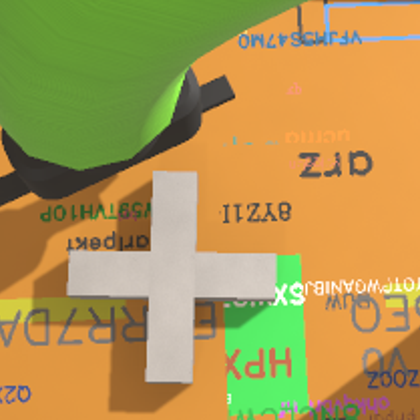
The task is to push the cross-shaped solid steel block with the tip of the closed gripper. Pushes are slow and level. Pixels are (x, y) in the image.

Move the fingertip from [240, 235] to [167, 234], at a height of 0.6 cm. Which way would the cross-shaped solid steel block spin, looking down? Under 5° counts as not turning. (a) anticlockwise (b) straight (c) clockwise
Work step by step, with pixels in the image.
In the image, it goes mostly left.
The center of mass is at [172, 276].
The push's line passes above the center of mass.
Pushing left, above the center of mass, turns it counterclockwise.
Answer: a
